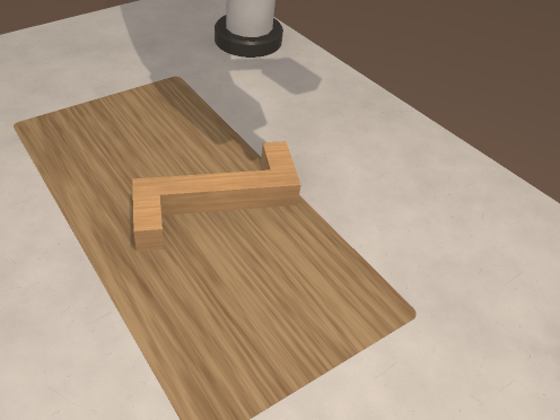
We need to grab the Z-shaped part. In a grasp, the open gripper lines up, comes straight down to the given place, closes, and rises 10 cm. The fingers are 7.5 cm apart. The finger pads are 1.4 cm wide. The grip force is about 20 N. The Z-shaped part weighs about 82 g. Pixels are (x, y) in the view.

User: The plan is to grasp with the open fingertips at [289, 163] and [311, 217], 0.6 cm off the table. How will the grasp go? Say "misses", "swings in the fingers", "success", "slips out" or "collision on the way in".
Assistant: collision on the way in
